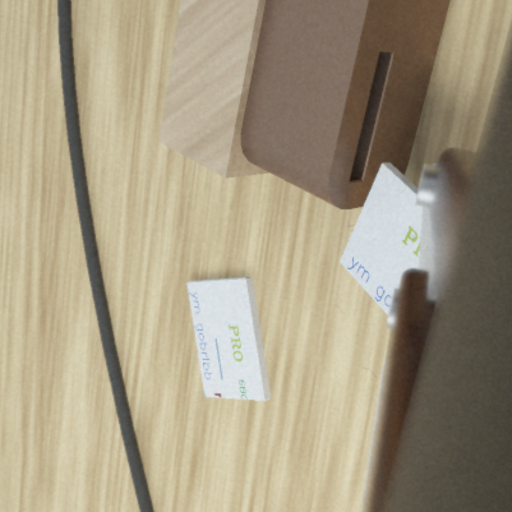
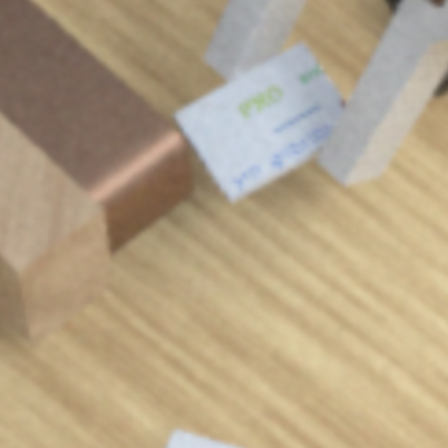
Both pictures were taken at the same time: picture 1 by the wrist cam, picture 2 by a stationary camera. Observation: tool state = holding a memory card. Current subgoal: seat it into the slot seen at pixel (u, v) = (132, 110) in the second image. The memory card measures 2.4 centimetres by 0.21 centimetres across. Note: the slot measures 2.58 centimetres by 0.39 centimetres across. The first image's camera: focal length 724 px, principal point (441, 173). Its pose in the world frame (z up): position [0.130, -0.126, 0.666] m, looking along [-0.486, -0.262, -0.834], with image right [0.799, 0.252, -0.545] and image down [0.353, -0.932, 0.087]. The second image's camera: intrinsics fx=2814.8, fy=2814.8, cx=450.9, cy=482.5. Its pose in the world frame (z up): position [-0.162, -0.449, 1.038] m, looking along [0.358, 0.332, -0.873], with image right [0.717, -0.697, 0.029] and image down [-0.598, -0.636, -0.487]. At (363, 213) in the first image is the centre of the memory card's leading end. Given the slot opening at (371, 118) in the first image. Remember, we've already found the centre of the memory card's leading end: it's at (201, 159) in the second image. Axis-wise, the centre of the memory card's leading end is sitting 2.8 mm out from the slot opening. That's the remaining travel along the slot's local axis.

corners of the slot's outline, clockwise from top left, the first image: (380, 52), (393, 53), (362, 180), (349, 182)
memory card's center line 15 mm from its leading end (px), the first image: (410, 260)
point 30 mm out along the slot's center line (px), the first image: (503, 173)
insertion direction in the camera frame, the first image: [-0.80, -0.35, 0.49]
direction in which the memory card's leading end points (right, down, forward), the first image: [-0.64, -0.56, 0.53]
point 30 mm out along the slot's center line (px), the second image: (238, 33)
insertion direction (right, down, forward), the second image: [-0.72, 0.60, -0.36]
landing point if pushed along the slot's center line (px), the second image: (191, 166)
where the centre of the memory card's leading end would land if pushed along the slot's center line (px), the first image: (353, 207)
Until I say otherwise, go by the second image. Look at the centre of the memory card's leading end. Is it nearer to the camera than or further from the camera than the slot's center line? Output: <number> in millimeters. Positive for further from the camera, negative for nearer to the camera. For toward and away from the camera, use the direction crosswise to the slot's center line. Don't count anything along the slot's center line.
-9
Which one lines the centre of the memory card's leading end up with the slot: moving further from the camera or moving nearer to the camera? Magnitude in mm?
further, 9 mm
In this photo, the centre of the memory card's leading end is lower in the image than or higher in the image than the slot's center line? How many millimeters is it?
lower, 17 mm
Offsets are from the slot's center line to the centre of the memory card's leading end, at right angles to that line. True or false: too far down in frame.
True
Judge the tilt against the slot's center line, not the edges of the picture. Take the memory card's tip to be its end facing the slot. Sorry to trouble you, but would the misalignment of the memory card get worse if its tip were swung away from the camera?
Yes
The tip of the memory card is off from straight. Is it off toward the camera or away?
away
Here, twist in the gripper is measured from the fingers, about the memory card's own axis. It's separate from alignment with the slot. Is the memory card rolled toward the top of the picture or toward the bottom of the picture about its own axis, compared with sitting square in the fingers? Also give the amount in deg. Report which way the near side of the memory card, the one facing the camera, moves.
up, 1 degree
